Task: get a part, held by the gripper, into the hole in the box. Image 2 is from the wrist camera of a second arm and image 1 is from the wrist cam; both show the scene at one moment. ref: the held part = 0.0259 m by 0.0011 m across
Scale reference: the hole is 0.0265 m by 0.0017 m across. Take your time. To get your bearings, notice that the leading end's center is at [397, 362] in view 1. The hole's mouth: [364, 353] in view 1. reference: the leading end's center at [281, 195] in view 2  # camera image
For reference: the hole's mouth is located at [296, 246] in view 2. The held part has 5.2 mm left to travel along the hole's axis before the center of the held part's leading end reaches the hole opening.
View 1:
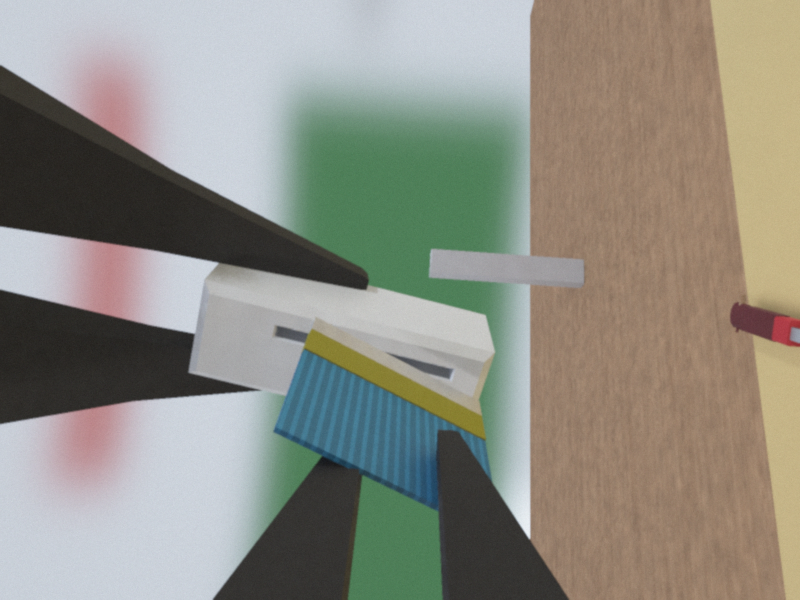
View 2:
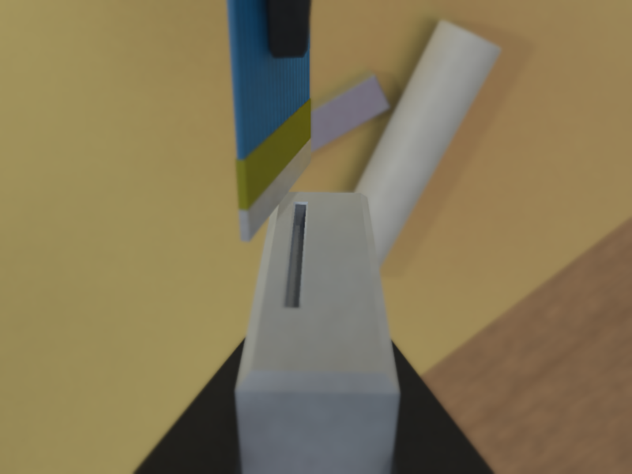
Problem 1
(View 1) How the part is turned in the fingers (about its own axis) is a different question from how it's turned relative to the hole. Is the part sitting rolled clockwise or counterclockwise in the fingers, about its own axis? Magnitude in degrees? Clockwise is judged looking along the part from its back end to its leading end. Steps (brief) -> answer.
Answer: Across its leading end, its midline runs from [314, 319] to [477, 404]
Square in the fingers, that would run from [304, 359] to [490, 366]
So it's rolled about 28° clockwise
Final answer: clockwise, 28 degrees

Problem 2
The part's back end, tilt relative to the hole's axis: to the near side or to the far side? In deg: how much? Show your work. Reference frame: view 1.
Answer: If it were straight, the part would be seen about 26° from end-on
It's seen about 26° from end-on
Its back end leans 26 - 26 = 0°
Final answer: 0 degrees

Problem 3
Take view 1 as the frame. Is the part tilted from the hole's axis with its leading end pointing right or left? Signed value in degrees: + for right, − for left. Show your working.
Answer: Leading end at [397, 362]
20 mm back along its center line: [393, 442]
If it were straight, that would be at [393, 442]
The difference has a component of 0.0 px left
At about 9.0 px/mm, that's 0.0 / 9.0 = 0.0 mm
Its back end leans asin(0.0 / 20) = 0° that way
Final answer: 0

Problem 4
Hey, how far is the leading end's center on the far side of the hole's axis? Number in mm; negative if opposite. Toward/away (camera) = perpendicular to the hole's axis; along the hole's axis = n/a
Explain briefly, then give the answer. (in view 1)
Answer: View 1: leading end at [397, 362], hole at [364, 353]
View 2: leading end at [281, 195], hole at [296, 246]
Let g be the gap along the axis, d the offset away from view 1's camera, and s the offset to the right in view 1
s ≈ 4.8 mm
In view 1 it looks 0.5 mm out along the axis: 0.43 g + 0.9 d - 0.05 s = 0.5
In view 2 it looks 6.8 mm out along the axis: 0.86 g + 0.05 d + 0.5 s = 6.8
Solving: g = 5.2 mm, d = -1.7 mm
Final answer: -1.7

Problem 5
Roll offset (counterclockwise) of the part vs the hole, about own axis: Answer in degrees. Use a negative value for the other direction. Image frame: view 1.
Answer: -15
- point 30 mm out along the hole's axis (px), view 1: [344, 475]
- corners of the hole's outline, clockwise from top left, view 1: [276, 326], [453, 370], [449, 380], [274, 336]
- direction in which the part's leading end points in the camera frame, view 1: [0.02, -0.36, 0.93]
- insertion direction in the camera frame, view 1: [0.02, -0.36, 0.93]
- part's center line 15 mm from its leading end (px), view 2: [278, 83]
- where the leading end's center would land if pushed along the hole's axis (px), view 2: [281, 229]
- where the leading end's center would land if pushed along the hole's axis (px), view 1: [398, 347]
